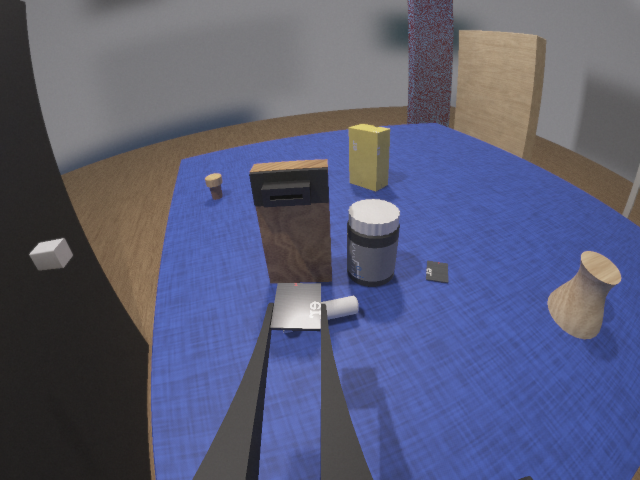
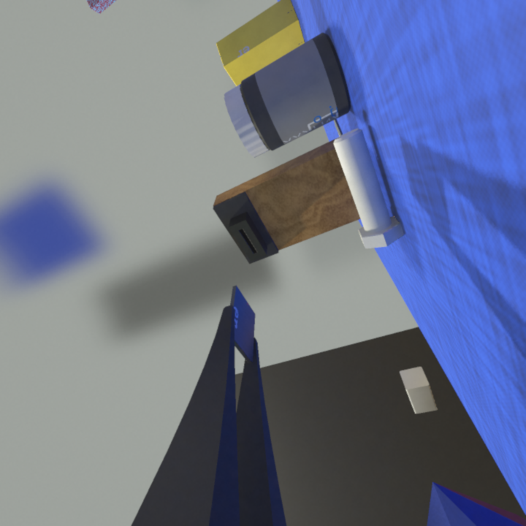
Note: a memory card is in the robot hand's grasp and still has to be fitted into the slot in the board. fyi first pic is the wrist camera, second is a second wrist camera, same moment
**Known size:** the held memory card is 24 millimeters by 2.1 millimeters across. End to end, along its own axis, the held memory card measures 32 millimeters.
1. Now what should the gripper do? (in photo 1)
Turn the memory card 3 deg counterclockwise, as seen from its back end. Move the memory card 17 mm left and 9 mm closer to the camera. Then push it straight in.
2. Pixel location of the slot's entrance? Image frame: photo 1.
(286, 197)
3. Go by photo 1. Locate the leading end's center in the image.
(299, 284)
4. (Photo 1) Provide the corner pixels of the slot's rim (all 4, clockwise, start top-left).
(269, 196), (302, 194), (302, 198), (270, 200)
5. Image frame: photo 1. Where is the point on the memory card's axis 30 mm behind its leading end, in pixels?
(295, 326)
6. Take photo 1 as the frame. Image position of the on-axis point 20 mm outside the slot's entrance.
(283, 209)
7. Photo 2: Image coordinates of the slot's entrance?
(248, 241)
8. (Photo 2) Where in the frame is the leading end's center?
(244, 300)
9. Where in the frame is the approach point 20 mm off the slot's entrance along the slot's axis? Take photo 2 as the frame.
(246, 256)
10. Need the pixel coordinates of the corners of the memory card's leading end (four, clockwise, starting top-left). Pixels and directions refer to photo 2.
(232, 286), (236, 284), (255, 313), (252, 314)
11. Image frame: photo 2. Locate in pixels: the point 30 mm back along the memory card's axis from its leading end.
(240, 346)
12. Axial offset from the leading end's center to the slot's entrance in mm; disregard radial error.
85 mm
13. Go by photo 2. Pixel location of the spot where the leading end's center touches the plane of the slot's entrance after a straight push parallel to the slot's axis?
(253, 222)
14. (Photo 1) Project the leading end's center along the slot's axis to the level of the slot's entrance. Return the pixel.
(305, 210)
